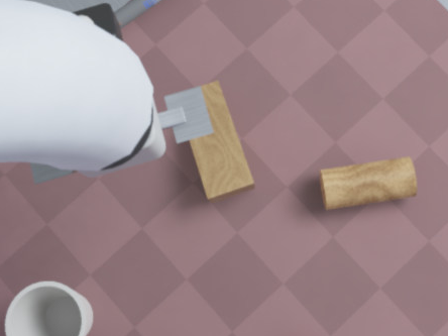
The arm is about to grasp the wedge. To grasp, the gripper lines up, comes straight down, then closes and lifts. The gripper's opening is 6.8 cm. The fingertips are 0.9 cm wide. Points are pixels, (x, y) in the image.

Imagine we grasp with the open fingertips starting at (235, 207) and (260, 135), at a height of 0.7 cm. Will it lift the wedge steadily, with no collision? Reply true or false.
false
